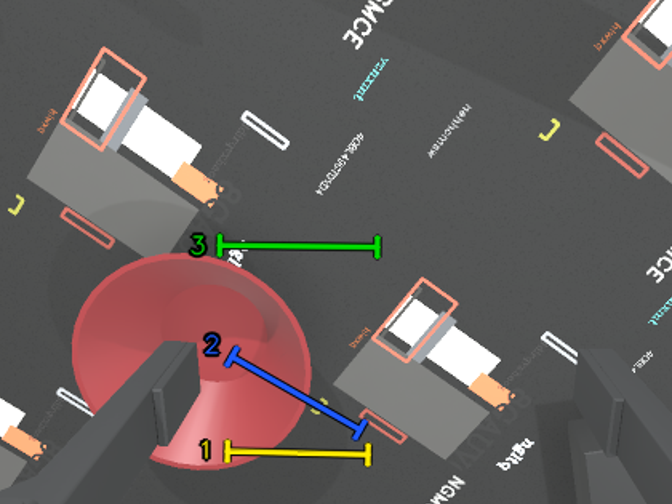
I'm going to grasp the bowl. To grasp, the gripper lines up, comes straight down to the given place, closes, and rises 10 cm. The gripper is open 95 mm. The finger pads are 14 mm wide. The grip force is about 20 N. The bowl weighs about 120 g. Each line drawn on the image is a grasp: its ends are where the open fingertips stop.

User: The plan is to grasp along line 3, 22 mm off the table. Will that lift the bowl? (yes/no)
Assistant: no
